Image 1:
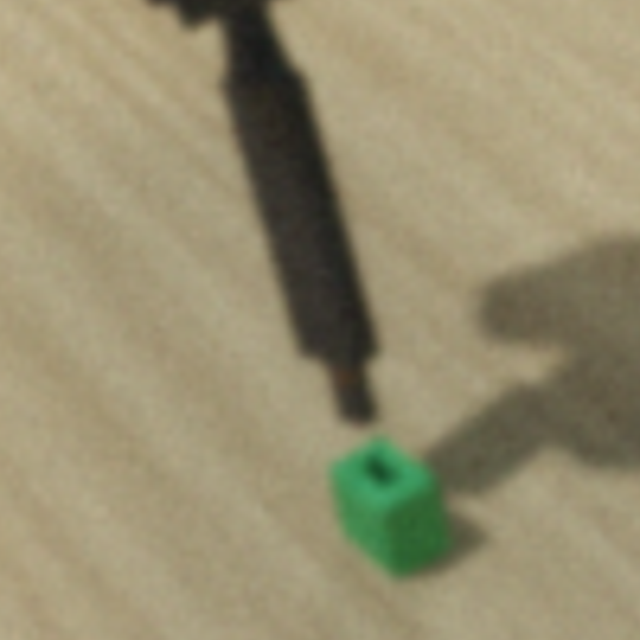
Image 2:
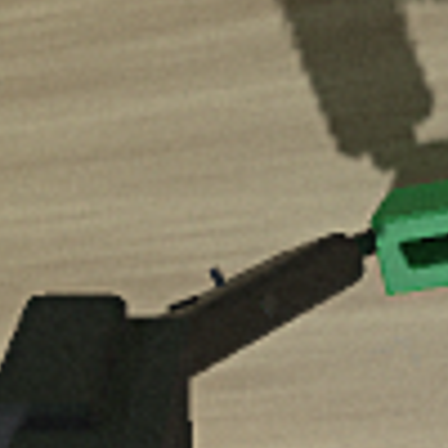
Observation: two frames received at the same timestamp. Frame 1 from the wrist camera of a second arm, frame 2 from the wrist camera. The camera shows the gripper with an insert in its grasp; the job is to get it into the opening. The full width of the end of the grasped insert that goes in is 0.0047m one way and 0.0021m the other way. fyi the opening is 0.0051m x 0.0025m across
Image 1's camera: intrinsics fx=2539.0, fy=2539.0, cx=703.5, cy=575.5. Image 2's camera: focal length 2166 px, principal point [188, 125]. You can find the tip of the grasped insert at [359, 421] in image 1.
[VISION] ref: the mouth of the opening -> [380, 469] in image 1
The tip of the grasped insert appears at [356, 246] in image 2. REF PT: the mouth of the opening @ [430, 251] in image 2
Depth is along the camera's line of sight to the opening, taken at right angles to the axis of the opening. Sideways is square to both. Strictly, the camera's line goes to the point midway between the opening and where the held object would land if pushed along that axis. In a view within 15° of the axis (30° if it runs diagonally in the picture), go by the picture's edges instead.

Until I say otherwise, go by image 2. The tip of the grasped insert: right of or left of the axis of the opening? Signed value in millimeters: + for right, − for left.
-5.5
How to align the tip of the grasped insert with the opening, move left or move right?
Right
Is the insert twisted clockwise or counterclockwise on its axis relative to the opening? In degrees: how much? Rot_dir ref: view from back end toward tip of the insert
13° counterclockwise
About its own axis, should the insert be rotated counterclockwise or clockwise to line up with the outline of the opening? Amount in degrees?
13° clockwise
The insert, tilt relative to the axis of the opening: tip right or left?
Right
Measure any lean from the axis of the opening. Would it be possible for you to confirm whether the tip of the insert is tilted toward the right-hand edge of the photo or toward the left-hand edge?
It is tilted toward the right-hand edge.
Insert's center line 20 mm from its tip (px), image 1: [306, 233]
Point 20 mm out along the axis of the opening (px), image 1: [344, 309]
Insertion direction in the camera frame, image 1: [0.07, 0.69, 0.72]
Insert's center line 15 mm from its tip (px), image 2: [267, 295]
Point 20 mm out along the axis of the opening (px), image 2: [386, 332]
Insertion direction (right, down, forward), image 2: [0.27, -0.25, 0.93]
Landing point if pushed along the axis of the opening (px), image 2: [360, 241]
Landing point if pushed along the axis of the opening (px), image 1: [362, 431]
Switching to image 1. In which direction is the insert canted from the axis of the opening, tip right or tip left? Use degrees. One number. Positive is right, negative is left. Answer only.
3
